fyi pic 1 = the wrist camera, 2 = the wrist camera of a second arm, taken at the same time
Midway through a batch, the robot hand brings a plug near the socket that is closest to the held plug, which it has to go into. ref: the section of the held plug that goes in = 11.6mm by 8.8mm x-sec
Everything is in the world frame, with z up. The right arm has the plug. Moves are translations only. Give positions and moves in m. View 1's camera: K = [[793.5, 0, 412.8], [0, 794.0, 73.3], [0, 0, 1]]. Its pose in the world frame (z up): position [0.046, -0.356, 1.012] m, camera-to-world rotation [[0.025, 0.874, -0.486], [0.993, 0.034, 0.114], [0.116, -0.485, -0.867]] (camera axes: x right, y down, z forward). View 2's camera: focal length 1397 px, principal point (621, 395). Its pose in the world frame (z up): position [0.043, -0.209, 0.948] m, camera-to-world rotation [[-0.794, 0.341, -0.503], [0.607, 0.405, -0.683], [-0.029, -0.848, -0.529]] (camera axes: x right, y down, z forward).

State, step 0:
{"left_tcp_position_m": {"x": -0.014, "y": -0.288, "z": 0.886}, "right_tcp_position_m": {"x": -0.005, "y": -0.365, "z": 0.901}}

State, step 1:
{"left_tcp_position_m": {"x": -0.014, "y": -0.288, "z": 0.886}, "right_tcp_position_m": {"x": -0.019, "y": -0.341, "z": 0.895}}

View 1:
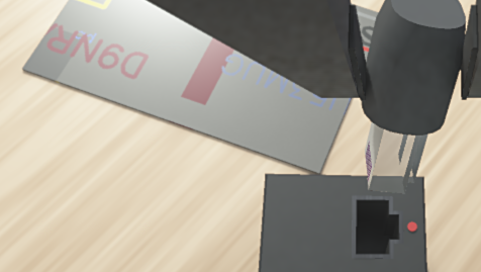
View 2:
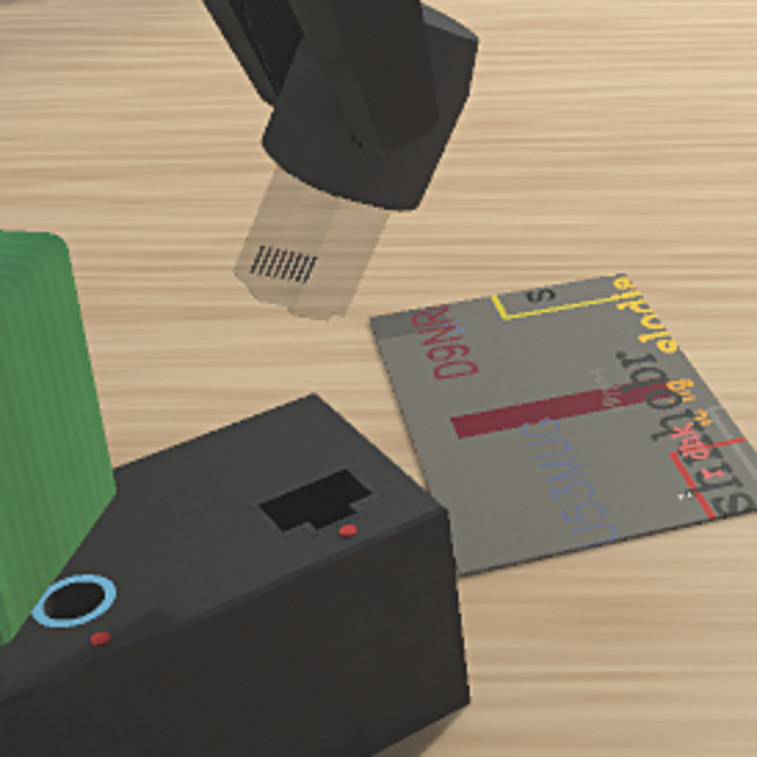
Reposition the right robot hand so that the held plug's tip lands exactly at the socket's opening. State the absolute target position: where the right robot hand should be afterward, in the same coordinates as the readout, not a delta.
{"x": -0.018, "y": -0.341, "z": 0.867}

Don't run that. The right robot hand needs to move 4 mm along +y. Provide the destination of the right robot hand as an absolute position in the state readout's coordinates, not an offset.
{"x": -0.019, "y": -0.337, "z": 0.895}
